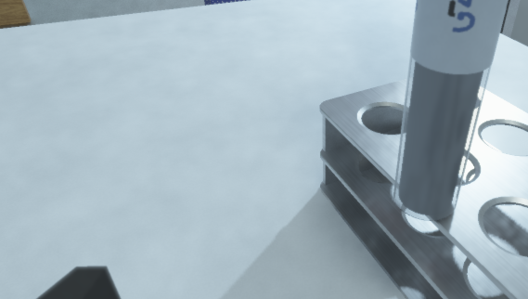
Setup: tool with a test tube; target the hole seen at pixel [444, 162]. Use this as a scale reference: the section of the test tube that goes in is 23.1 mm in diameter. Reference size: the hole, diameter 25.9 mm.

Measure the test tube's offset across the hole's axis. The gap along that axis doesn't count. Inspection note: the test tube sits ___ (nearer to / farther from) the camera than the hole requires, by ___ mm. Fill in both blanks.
Nearer to, 24.9 mm
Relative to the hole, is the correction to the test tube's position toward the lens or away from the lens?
Away from the lens
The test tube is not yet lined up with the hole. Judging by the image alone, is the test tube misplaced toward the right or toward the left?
Toward the left
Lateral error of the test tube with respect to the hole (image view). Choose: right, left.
Left
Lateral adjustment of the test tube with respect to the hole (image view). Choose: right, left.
Right
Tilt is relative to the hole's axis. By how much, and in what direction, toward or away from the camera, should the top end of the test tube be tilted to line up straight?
3° away from the camera
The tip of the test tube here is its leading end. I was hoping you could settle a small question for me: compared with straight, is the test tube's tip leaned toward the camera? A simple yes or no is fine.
No
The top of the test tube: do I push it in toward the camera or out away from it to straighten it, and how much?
Out away from the camera, 3 degrees
